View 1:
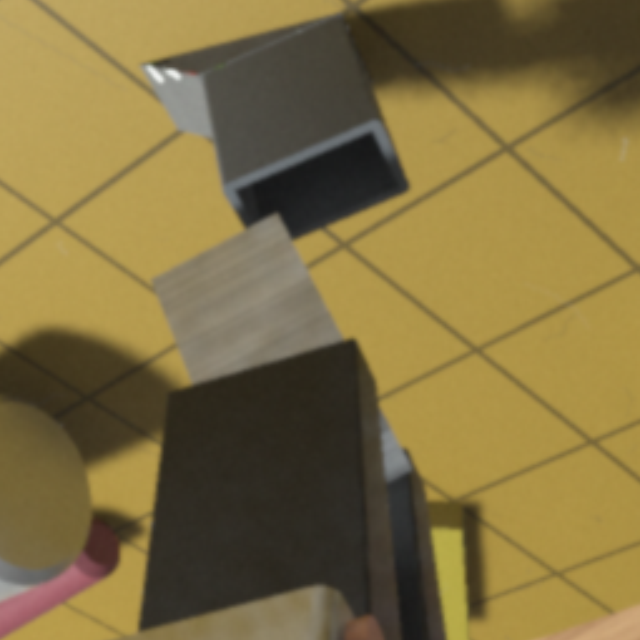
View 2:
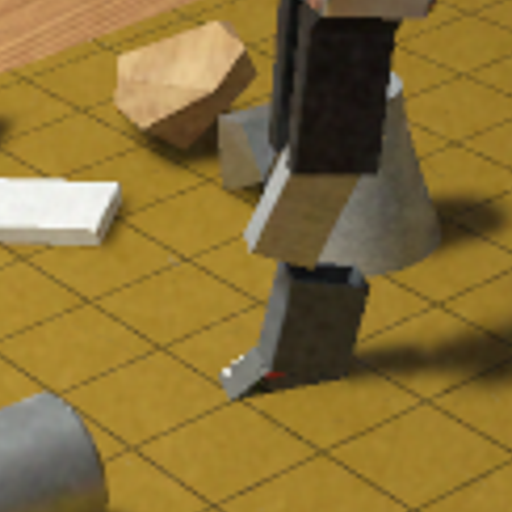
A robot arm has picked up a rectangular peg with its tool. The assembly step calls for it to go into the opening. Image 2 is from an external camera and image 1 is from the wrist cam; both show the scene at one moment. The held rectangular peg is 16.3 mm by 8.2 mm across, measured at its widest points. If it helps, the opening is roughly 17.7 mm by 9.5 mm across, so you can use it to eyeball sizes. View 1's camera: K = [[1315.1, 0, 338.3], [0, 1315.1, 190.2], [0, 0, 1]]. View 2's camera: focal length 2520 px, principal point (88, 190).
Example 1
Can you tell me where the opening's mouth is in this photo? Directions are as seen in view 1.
(317, 188)
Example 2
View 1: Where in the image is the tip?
(226, 267)
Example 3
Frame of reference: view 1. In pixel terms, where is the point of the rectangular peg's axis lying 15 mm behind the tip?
(268, 357)
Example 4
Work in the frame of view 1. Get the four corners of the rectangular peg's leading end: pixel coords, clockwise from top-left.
(150, 279), (277, 213), (299, 255), (177, 319)
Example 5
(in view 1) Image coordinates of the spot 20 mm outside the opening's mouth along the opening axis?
(350, 301)
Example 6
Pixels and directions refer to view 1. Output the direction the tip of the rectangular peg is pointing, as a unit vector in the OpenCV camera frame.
[-0.37, -0.62, 0.70]
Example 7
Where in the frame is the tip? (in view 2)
(278, 251)
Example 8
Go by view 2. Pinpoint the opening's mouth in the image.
(324, 273)
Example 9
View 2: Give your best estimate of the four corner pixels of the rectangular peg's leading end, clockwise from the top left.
(244, 234), (306, 250), (313, 269), (250, 253)
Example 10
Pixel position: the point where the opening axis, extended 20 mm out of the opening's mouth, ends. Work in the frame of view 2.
(344, 197)
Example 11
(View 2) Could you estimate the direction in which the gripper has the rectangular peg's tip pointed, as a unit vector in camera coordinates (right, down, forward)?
[-0.36, 0.81, 0.45]
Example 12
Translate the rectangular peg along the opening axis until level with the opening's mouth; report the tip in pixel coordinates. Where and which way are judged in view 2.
(273, 271)
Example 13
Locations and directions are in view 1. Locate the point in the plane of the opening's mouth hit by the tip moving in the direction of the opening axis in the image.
(221, 239)
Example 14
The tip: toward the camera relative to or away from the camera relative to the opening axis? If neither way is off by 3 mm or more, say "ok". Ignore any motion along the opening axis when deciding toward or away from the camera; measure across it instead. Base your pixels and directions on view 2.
toward
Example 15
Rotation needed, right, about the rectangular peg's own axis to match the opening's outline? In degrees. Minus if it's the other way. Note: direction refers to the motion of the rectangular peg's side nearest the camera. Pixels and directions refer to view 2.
2
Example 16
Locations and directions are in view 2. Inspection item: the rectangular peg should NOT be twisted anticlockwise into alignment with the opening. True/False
False
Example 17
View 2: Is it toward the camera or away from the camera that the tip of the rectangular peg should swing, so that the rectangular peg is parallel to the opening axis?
toward
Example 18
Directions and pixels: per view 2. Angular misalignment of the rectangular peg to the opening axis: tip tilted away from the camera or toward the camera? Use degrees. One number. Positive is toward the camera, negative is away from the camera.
-3
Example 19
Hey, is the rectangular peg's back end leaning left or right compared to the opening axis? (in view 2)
right
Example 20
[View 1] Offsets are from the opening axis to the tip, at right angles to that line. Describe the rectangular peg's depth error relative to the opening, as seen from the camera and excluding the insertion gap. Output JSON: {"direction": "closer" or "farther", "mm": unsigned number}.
{"direction": "farther", "mm": 4.2}
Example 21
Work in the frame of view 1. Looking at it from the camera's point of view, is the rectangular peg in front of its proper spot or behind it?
behind
